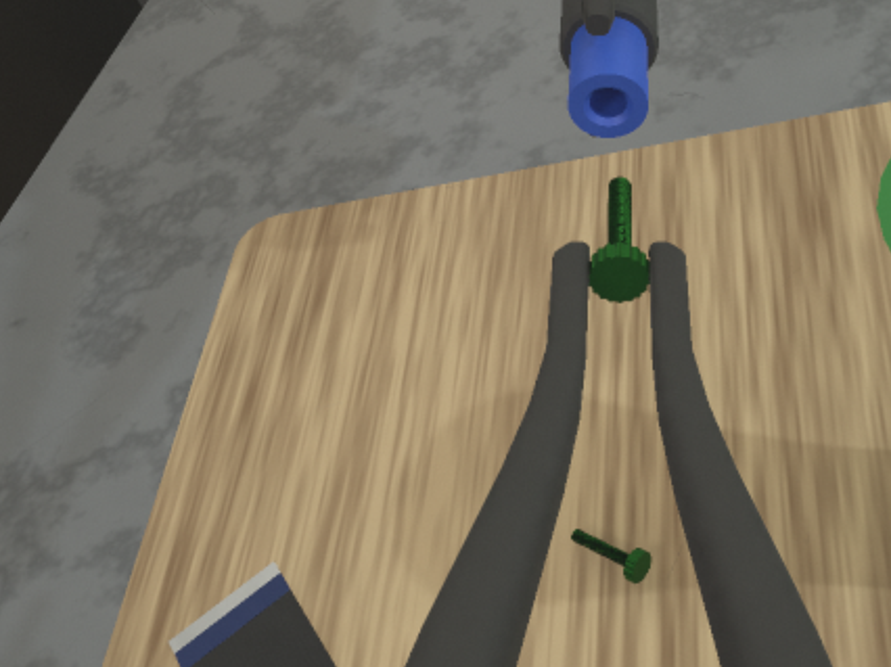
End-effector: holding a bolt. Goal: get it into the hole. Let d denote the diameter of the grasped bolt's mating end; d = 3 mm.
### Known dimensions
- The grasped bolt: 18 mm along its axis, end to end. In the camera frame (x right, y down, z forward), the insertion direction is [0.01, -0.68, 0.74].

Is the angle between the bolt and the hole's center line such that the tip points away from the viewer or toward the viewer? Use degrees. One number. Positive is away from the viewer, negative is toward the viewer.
5
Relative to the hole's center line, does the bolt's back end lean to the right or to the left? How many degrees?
0 deg
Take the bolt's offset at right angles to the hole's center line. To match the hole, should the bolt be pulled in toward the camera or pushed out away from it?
Pulled in
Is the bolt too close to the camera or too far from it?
Too far
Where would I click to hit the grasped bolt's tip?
(620, 185)
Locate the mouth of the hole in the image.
(608, 106)
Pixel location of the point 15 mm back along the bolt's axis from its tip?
(619, 261)
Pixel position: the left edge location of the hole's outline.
(589, 106)
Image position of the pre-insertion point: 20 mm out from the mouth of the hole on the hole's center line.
(606, 218)
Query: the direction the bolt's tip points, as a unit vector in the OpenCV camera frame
[0.02, -0.61, 0.79]
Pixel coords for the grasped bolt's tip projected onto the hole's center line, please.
(608, 113)
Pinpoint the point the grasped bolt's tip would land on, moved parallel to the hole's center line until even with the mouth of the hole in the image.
(620, 178)
